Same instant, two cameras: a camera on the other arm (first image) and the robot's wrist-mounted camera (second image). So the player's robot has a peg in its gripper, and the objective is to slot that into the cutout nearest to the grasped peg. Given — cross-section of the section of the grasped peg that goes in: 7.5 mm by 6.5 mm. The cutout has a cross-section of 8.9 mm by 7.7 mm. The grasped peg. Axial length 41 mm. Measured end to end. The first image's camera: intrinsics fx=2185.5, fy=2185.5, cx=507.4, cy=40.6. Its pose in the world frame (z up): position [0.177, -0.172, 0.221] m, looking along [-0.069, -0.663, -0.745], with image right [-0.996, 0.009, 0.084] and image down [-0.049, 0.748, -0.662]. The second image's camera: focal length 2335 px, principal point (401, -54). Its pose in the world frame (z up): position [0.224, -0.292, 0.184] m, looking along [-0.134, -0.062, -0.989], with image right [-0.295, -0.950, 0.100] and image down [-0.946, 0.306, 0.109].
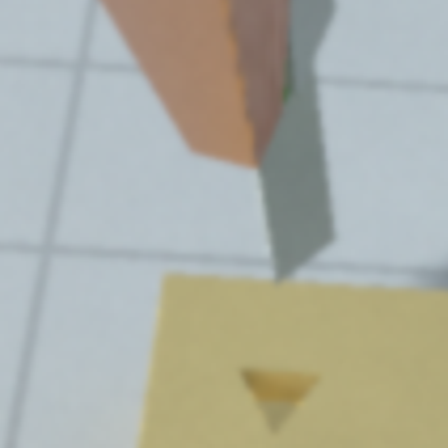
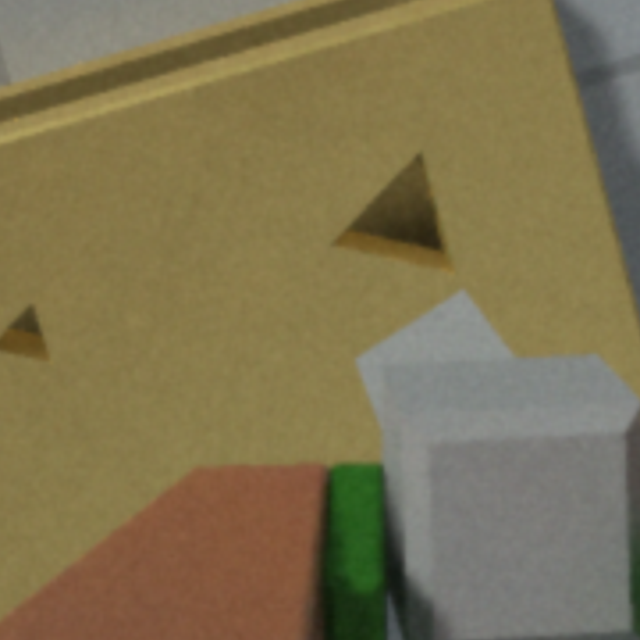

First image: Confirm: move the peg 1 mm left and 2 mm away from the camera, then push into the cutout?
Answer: No. Swing the peg's back end 6° right, pivoting on its tip. Roll it 14° counterclockwise, as seen from its back end. Then make that move, and slide it straight in.
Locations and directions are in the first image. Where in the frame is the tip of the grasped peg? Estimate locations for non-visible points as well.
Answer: (291, 250)
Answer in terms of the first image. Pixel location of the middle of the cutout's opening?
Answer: (279, 391)
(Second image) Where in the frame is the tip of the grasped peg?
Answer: (428, 355)
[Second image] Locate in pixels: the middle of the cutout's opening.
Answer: (402, 223)
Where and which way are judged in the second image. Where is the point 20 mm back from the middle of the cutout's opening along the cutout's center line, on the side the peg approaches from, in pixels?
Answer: (434, 296)
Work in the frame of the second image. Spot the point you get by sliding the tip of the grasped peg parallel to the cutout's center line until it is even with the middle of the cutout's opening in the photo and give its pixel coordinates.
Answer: (385, 245)
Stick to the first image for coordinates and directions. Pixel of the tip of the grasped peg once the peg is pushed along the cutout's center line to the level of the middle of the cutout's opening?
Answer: (288, 405)
